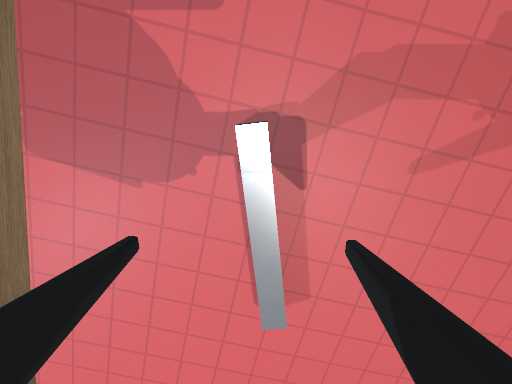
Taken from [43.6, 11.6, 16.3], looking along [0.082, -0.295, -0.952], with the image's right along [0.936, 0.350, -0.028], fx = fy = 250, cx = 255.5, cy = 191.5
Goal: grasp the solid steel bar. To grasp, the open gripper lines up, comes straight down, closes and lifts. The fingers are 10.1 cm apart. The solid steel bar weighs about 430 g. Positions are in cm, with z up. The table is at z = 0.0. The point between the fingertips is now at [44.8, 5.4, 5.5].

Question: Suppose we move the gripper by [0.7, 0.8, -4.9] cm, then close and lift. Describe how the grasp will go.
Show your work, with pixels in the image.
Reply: Open fingertips: [186, 199] and [337, 201]
Their height above the table: 0.6 cm
Way in: clear.
The fingers overlap it by 1.6 cm from their tips.
Width at the pads: 1.8 cm
Once gripped, the pads press on it about 5° from head-on.
Weight: about 430 g
Center of mass: [264, 232], 2.1 cm horizontally from the middle of where it's gripped
The pads can hold that.
Answer: It's held firmly, and lifts cleanly.

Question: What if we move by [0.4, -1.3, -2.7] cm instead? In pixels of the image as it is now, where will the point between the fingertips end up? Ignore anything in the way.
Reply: [243, 242]

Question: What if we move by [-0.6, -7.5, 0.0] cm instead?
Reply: [188, 349]

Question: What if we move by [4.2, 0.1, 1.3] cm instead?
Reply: [327, 286]

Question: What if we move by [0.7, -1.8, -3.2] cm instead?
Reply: [246, 245]

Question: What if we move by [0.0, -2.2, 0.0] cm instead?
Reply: [226, 280]

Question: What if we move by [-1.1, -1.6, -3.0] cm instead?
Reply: [219, 235]

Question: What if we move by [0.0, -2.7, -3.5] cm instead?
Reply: [231, 252]
